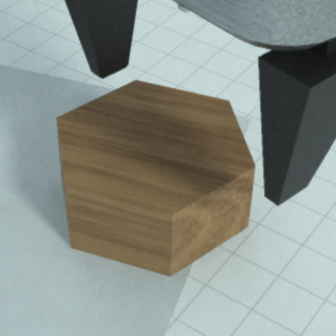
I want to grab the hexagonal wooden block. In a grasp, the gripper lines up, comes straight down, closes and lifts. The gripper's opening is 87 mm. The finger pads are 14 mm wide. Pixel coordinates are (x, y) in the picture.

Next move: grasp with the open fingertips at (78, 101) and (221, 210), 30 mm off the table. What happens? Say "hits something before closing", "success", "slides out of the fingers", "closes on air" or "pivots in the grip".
success
